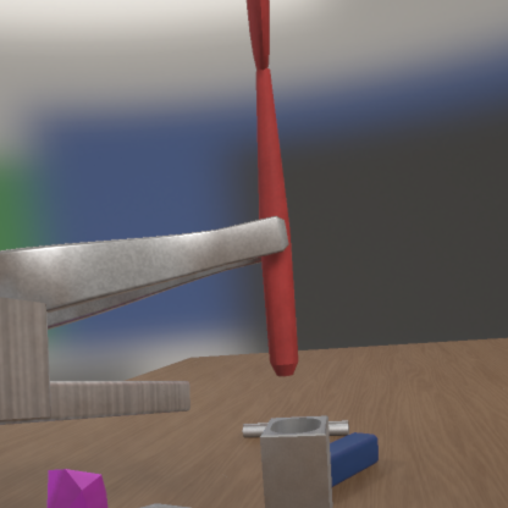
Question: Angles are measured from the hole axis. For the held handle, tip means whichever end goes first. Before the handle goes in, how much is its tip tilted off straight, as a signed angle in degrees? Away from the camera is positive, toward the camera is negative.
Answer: +3°
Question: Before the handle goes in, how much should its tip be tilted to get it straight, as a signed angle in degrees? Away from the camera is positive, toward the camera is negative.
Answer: -3°
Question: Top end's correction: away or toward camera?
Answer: away
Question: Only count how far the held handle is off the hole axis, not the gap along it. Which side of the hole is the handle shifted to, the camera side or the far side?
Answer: The far side, 14.6 mm.
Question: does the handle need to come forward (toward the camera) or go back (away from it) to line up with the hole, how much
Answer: forward, 14.6 mm
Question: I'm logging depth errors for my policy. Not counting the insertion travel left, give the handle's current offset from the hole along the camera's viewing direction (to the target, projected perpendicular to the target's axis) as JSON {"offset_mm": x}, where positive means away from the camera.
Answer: {"offset_mm": 14.6}
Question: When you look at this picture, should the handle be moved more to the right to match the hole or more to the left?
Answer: right
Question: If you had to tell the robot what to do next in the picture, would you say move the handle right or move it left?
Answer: I'd say move it right.
